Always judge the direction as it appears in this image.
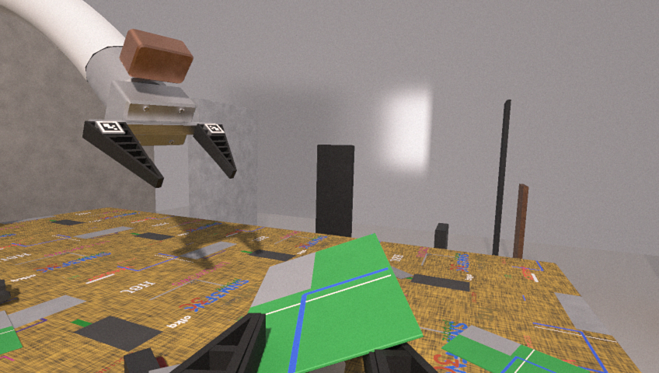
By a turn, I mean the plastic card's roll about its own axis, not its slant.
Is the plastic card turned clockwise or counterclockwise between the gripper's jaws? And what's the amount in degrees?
Counterclockwise, 20 degrees
